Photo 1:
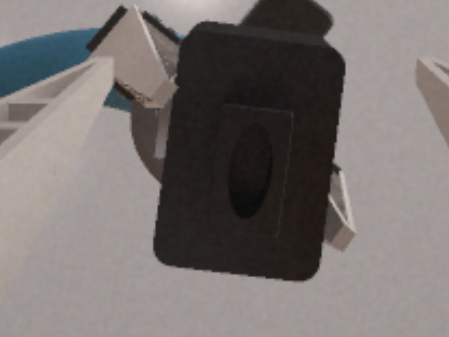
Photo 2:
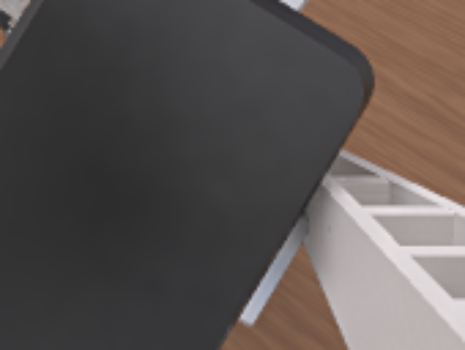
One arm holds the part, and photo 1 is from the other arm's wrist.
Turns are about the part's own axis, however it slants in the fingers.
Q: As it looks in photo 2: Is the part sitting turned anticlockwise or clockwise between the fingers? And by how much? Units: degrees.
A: Clockwise, 31.4°
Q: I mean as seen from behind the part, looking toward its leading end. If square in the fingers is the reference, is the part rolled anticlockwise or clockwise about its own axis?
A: Clockwise
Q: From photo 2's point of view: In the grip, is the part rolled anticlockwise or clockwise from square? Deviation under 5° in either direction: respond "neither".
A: Clockwise
